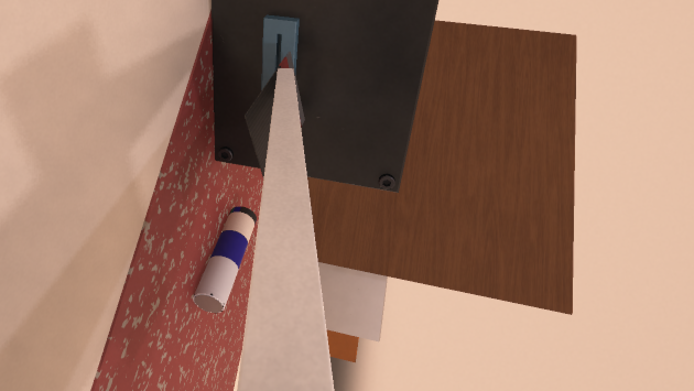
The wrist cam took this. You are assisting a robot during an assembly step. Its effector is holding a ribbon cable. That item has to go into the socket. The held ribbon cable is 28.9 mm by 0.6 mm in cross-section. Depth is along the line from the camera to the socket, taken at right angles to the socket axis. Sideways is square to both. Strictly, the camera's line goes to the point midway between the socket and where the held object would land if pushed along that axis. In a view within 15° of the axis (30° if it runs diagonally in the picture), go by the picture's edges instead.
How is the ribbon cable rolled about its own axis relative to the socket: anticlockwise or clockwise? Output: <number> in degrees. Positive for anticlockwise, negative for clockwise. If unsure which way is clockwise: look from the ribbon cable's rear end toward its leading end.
12
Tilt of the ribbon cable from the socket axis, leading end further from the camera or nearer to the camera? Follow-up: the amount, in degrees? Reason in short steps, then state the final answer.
If it were straight, the ribbon cable would be seen about 25° from end-on
It's seen about 38° from end-on
Its rear end leans 38 - 25 = 13° further from the camera, so its leading end points nearer to the camera
Final answer: nearer, 13°
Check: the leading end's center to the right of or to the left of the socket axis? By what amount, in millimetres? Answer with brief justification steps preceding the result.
Leading end at [297, 87], socket at [277, 74]
Gap along the axis ≈ 2.5 mm
Pushed straight in, it lands at [298, 84]
Its miss has a component of 23.6 px to the right
Scale that way ≈ 2.75 px/mm
Offset = 23.6 / 2.75 = 8.6 mm
Final answer: right, 8.6 mm
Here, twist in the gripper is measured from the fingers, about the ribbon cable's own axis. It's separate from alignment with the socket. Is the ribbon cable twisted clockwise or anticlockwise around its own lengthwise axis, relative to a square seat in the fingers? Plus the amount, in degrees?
anticlockwise, 12°
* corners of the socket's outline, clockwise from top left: [276, 34], [281, 34], [277, 111], [273, 110]
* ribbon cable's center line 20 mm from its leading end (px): [278, 119]
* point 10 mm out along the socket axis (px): [270, 84]
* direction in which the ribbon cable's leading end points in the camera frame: [0.33, -0.57, 0.75]
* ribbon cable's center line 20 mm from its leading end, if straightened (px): [284, 110]
